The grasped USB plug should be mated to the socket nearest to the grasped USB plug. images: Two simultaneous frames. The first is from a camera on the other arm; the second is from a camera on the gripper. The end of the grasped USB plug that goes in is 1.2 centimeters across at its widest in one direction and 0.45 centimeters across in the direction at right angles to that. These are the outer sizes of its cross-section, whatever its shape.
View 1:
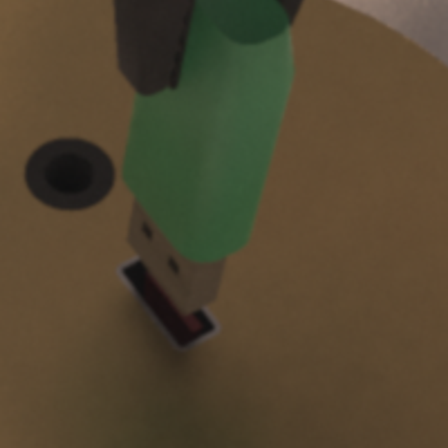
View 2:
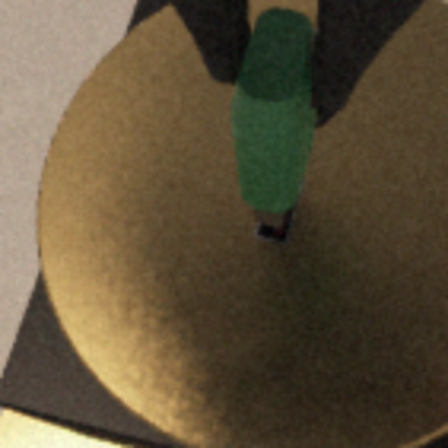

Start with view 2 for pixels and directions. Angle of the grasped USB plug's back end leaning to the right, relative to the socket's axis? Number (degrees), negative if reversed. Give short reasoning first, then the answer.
Leading end at (277, 193)
30 mm back along its center line: (276, 109)
If it were straight, that would be at (260, 105)
The difference has a component of 15.3 px to the right
At about 7.49 px/mm, that's 15.3 / 7.49 = 2.0 mm
Its back end leans asin(2.0 / 30) = 4° that way, so its leading end points to the left
So: +4

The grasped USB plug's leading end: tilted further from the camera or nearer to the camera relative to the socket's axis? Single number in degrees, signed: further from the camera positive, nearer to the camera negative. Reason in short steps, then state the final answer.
If it were straight, the grasped USB plug would be seen about 23° from end-on
It's seen about 22° from end-on
Its back end leans 23 - 22 = 1° nearer to the camera, so its leading end points further from the camera
So: +1

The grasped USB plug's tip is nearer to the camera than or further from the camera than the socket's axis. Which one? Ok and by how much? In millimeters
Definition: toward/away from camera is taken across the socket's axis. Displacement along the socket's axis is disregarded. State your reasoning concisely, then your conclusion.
View 2: leading end at (277, 193), socket at (279, 206)
View 1: leading end at (170, 270), socket at (168, 299)
Let g be the gap along the axis, d the offset away from view 2's camera, and s the offset to the right in view 2
s ≈ 0.1 mm
In view 2 it looks 2.3 mm out along the axis: 0.38 g + 0.92 d = 2.3
In view 1 it looks 3.2 mm out along the axis: 0.55 g + 0.36 d + 0.76 s = 3.2
Solving: g = 5.5 mm, d = 0.2 mm
So: Further, 0.2 mm
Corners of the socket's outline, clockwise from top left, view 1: (119, 269), (155, 250), (217, 328), (180, 348)
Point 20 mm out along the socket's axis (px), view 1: (180, 196)
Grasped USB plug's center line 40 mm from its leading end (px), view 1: (225, 24)
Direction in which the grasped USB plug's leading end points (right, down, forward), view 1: [-0.11, 0.58, 0.81]
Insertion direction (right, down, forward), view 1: [-0.04, 0.55, 0.84]
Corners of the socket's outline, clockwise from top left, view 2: (274, 171), (302, 176), (285, 242), (256, 236)
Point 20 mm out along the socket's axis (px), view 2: (270, 156)
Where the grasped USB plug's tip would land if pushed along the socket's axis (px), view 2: (280, 205)
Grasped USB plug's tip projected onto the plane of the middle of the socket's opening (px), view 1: (167, 298)
